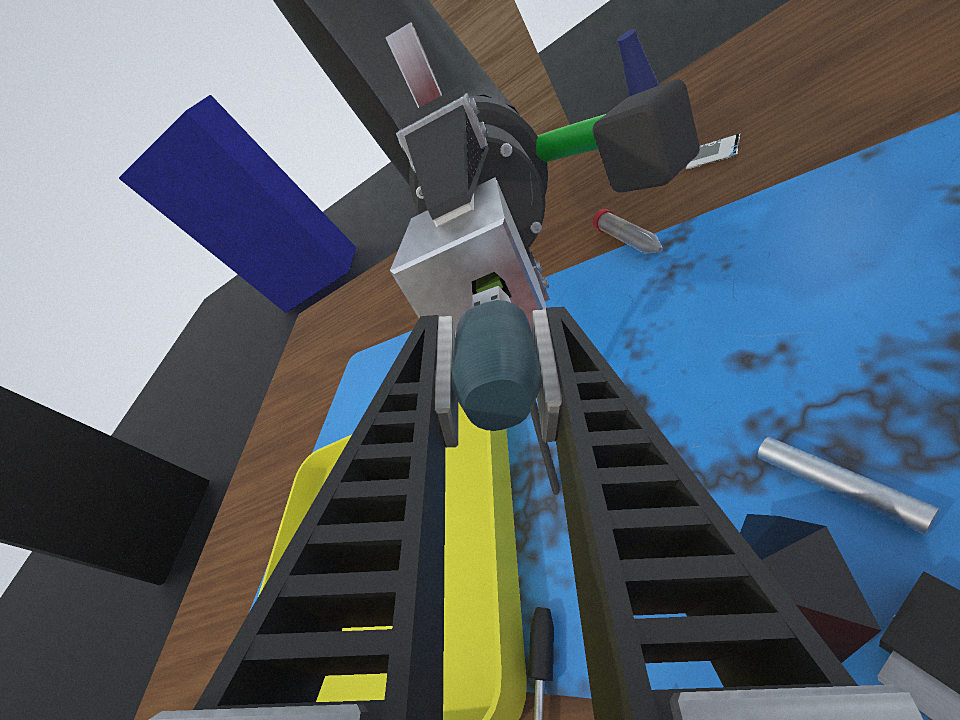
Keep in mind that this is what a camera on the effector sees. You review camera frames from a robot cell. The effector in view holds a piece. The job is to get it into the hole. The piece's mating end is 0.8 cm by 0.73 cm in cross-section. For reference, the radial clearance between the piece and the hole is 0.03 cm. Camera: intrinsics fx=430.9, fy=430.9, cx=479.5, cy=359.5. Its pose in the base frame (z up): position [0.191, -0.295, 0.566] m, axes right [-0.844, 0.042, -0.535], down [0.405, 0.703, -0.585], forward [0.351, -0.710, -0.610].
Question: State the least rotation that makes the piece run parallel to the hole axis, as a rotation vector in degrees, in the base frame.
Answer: [-4, 0, -2]
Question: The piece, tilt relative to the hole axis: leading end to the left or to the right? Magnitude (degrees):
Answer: 0°
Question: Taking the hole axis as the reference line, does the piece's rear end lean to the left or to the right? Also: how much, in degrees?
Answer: 0°
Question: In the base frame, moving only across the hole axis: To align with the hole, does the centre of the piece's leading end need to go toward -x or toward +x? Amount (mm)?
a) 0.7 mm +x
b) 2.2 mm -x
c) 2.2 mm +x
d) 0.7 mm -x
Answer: c
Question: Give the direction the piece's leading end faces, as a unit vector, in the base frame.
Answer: [0.10, -0.97, -0.24]
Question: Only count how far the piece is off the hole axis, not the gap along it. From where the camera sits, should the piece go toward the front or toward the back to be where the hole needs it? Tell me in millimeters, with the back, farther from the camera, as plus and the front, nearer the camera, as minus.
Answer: +4.4 mm
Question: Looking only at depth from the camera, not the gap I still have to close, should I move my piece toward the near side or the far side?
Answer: Toward the far side.
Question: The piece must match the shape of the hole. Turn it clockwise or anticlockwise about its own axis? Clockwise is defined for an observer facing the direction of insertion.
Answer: Anticlockwise
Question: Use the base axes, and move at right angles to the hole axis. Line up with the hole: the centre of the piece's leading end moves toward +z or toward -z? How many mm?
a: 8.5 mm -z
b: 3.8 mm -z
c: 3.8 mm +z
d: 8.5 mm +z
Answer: b
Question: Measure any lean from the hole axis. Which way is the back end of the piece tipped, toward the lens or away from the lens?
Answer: Toward the lens
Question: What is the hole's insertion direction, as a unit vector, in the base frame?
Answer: [0.08, -0.98, -0.17]
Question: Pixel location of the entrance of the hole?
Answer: (489, 290)
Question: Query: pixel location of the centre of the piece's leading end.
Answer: (491, 305)
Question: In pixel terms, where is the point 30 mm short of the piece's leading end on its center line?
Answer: (496, 385)
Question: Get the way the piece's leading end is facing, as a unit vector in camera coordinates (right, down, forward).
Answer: [0.00, -0.50, 0.87]
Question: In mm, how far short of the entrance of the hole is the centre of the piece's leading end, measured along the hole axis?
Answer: 17.1 mm
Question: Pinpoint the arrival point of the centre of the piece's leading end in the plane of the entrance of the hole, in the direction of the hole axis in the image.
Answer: (488, 273)
